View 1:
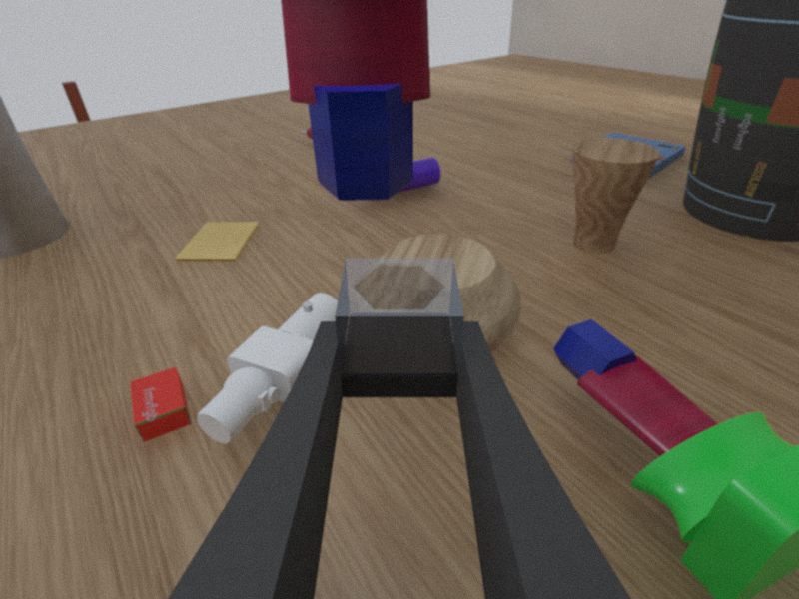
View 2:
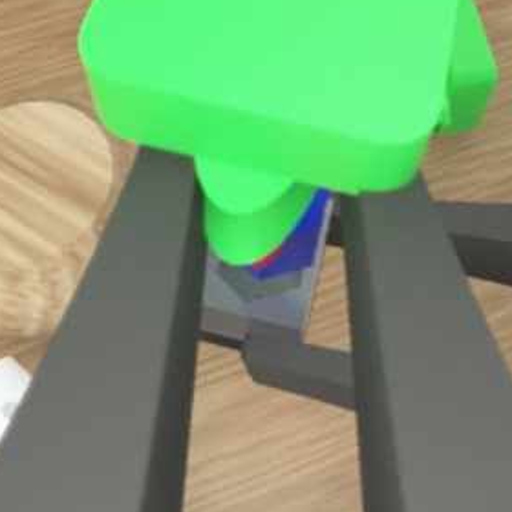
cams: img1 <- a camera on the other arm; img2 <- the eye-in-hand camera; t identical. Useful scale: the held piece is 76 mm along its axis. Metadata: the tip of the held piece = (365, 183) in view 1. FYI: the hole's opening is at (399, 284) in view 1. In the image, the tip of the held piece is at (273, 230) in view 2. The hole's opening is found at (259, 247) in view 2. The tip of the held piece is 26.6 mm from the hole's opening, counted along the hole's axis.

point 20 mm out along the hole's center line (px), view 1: (399, 206)
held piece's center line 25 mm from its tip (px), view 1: (356, 40)
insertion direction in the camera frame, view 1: [0.00, 0.82, 0.58]
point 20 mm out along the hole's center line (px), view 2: (259, 206)
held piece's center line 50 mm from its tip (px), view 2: (283, 84)
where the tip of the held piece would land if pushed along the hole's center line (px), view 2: (271, 283)
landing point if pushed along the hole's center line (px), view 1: (370, 294)

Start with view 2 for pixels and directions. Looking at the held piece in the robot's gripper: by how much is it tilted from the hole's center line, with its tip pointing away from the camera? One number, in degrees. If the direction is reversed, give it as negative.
1.3

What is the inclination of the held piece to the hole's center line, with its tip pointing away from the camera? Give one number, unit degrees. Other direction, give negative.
1.3

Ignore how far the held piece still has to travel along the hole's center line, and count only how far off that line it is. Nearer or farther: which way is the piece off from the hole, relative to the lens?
Nearer

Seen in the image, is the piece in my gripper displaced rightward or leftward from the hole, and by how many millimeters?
Rightward, 2.4 mm

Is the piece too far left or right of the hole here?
right

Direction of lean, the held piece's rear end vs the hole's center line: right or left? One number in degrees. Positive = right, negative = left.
0.8
